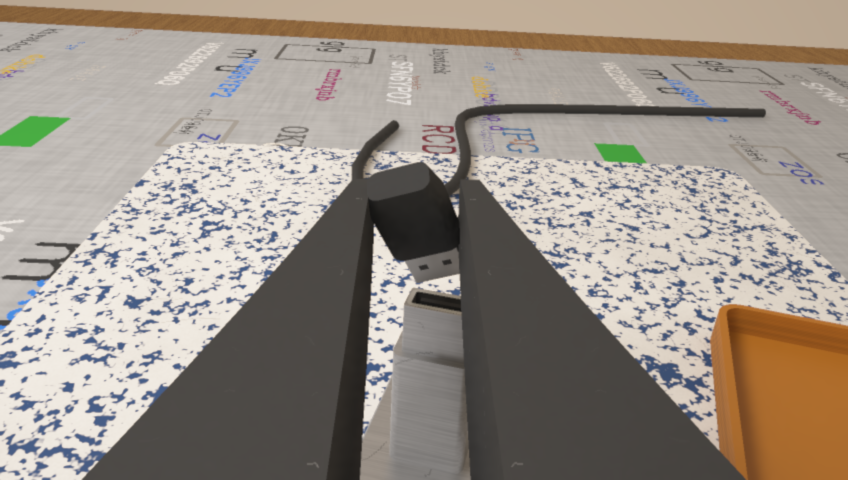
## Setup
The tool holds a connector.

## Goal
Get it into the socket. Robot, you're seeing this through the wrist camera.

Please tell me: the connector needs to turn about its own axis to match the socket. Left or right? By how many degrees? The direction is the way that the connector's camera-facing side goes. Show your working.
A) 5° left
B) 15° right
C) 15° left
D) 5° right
Across its bottom, its midline runs from (416,275) to (467,264)
Matched to the socket, that would run from (416,270) to (466,270)
So it's rolled about 15° right
Answer: C
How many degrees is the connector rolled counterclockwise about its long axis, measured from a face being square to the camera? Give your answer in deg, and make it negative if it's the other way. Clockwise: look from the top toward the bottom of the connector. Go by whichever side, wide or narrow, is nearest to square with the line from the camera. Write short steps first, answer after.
Across its bottom, its midline runs from (416,275) to (467,264)
Square to the camera, that would run from (417,282) to (465,258)
So it's rolled about 17° clockwise
Answer: -17
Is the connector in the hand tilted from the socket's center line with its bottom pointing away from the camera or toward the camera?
away
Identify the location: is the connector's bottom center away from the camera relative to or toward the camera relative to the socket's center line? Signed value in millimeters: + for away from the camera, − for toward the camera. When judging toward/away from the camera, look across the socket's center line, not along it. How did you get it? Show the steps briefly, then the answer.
Bottom at (441,270), socket at (440,301)
Gap along the axis ≈ 7.8 mm
Pushed straight in, it lands at (439,299)
Its miss has a component of 2.5 px away from the camera
Scale that way ≈ 2.39 px/mm
Offset = 2.5 / 2.39 = 1.0 mm
Answer: +1.0
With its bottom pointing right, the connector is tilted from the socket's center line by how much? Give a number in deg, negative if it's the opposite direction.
+17
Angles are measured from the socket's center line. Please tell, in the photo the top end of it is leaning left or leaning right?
left
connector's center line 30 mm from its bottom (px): (400,186)
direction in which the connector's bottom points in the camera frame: [0.28, 0.57, 0.77]
